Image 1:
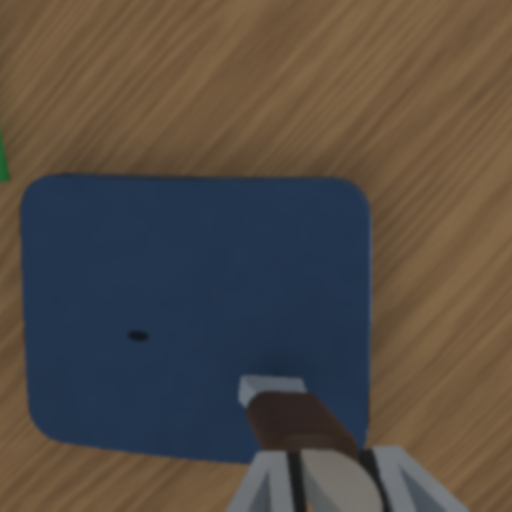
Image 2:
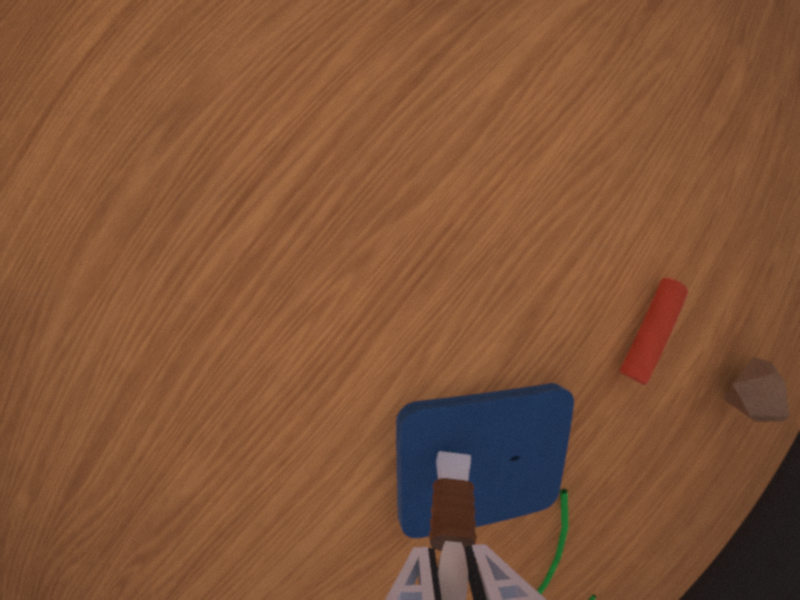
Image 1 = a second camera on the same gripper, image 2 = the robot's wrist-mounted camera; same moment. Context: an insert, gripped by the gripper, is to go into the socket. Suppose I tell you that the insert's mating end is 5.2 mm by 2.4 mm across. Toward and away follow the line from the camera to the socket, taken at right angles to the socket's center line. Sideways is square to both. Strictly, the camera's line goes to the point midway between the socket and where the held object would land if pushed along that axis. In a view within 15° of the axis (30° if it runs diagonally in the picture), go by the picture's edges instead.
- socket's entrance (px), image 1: [137, 335]
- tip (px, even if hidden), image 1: [267, 385]
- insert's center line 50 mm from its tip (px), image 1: [314, 454]
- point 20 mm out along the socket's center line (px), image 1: [106, 360]
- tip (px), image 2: [453, 452]
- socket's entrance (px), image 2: [514, 458]
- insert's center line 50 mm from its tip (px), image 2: [452, 541]
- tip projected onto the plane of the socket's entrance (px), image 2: [452, 451]
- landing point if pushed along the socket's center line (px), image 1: [268, 384]
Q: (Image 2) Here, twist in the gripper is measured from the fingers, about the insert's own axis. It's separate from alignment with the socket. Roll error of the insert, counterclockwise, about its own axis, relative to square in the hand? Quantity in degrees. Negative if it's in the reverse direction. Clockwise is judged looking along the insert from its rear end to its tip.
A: -6
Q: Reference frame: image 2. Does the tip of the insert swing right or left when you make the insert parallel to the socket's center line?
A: left
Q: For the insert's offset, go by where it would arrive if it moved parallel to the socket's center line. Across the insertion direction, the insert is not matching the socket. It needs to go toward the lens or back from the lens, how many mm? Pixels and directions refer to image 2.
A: Back from the lens, 26 mm.
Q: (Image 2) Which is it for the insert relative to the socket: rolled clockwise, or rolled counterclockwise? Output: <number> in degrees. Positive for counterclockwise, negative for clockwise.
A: -7
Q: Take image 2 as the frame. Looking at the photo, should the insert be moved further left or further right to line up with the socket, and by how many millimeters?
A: Further right, 19 mm
